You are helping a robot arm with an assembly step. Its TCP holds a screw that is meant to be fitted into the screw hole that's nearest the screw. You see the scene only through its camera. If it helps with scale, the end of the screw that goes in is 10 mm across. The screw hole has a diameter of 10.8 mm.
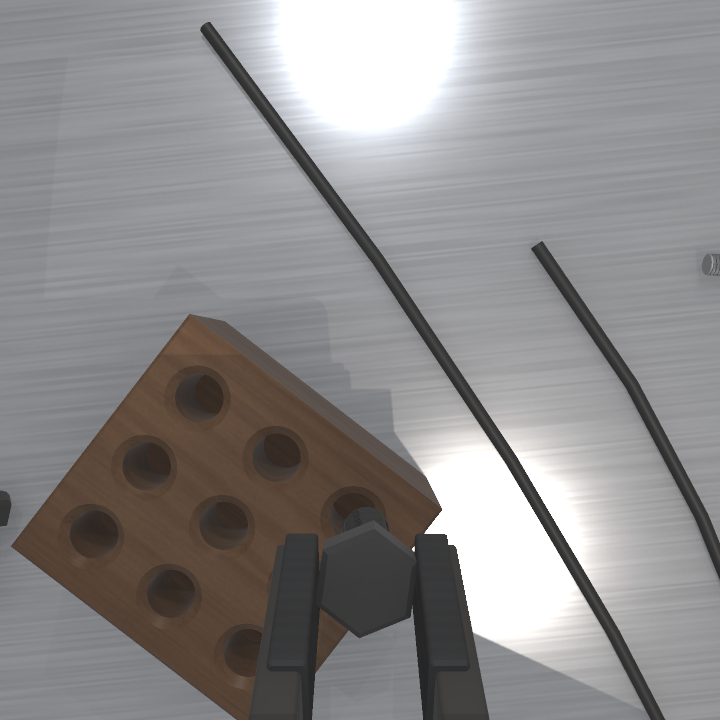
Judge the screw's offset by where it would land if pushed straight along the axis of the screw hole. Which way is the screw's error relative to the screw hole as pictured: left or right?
Right
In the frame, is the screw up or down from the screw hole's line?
It's down from the line in the frame.
